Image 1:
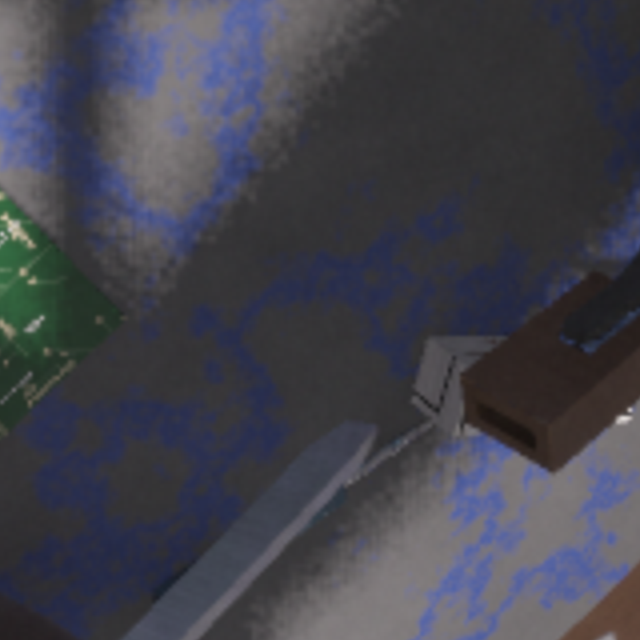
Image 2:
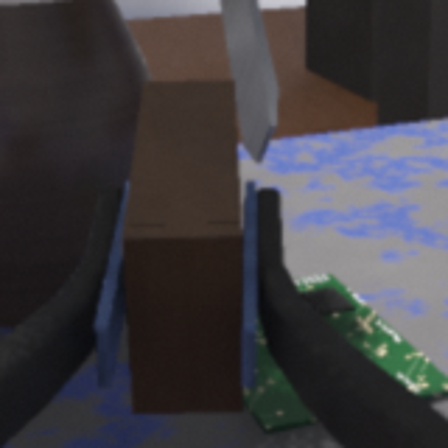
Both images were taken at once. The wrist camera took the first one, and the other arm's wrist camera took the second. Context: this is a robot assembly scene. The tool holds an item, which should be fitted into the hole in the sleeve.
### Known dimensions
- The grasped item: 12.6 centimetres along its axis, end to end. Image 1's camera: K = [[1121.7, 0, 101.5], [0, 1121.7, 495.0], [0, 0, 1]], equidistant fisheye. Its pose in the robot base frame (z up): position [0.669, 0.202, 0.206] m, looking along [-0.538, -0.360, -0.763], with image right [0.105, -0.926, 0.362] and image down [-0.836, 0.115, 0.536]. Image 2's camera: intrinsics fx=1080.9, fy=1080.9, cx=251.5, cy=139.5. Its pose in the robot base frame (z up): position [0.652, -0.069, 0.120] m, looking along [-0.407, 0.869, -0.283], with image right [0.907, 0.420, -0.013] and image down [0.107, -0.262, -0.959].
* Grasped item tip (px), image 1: (362, 425)
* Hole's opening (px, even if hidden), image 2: (191, 154)
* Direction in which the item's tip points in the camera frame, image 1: [0.69, -0.67, 0.27]
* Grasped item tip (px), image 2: (265, 144)
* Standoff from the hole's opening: 24.4 mm
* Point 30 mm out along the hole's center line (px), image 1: (390, 516)
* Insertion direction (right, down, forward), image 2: [0.04, 0.43, -0.90]
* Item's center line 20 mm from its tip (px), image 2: (253, 82)
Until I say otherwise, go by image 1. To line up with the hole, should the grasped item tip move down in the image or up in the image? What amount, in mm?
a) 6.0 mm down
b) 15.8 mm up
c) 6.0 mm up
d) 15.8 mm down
d
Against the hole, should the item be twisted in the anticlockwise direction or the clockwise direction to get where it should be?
clockwise
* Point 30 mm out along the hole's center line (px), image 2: (194, 74)
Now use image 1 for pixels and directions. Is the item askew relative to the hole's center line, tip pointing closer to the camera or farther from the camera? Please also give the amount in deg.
3 degrees farther
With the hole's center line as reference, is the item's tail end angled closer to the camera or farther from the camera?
Closer
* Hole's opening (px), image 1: (505, 424)
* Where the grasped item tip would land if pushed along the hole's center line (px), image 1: (457, 354)
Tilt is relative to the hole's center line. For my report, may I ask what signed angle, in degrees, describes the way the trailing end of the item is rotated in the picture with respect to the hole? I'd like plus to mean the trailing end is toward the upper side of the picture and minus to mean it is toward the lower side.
-9°
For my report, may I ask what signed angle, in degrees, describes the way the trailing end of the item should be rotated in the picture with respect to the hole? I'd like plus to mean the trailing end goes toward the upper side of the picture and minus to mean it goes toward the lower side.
+9°
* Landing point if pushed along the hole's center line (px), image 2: (273, 217)
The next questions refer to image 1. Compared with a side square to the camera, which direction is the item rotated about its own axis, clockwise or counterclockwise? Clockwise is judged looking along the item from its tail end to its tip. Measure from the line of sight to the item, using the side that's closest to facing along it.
Clockwise
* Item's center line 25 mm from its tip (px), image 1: (272, 520)
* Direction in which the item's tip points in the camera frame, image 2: [0.10, 0.57, -0.82]
